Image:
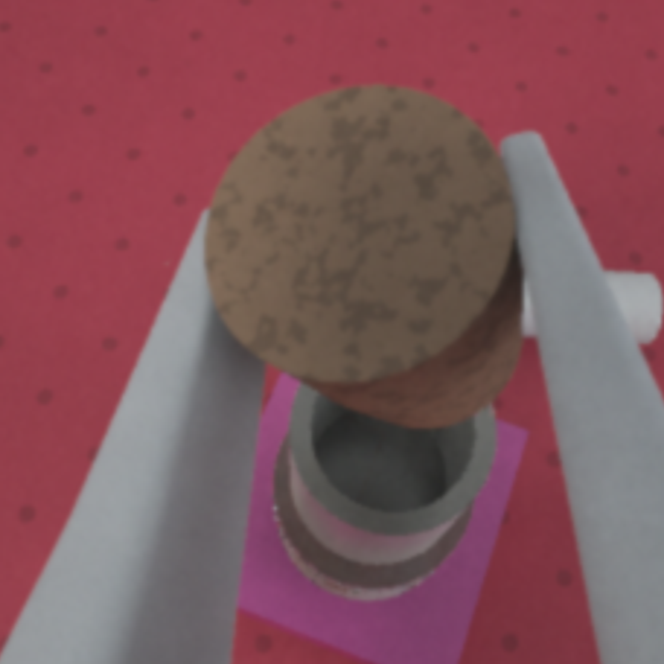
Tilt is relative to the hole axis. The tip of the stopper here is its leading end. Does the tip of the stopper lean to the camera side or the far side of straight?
It leans to the far side, by 10°.
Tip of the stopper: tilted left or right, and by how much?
Right by 16°
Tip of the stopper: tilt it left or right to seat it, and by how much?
Left by 16°
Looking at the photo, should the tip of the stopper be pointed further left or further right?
It should be pointed further left.
